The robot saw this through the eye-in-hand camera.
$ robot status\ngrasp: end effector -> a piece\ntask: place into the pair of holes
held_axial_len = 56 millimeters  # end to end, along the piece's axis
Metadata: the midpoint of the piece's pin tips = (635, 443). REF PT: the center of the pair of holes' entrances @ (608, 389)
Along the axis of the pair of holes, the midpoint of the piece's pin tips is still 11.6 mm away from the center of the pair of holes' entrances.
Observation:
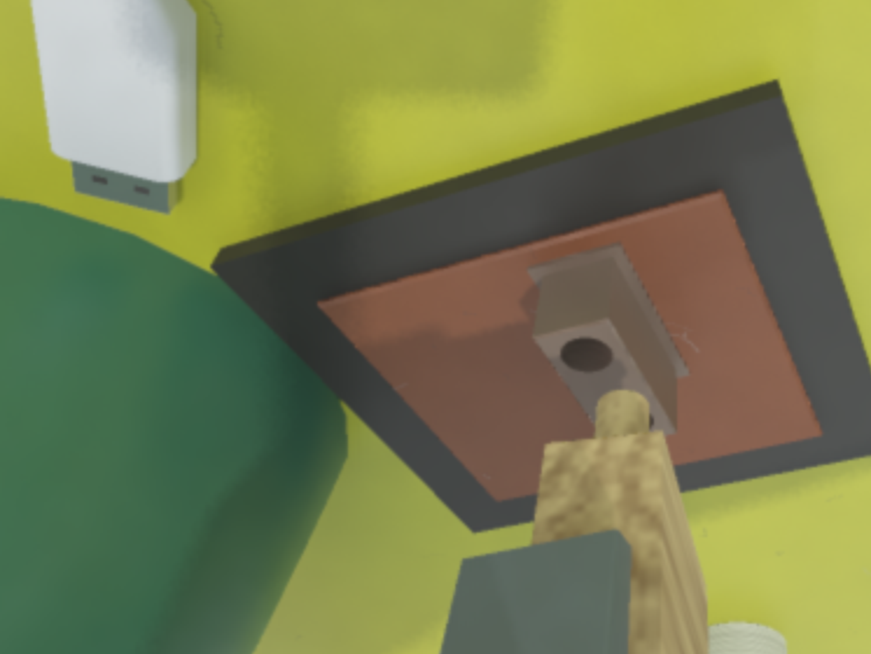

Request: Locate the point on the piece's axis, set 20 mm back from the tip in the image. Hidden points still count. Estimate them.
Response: (631, 564)
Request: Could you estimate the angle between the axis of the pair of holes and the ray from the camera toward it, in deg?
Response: 53 degrees
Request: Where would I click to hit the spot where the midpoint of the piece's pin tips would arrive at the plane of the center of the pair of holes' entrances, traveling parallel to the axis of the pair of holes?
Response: (638, 383)
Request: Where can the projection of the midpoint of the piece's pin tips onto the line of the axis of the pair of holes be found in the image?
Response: (604, 449)
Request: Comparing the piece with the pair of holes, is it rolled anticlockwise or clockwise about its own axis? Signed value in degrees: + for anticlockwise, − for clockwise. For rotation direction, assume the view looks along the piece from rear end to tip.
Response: -10
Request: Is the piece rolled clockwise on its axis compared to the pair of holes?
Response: Yes
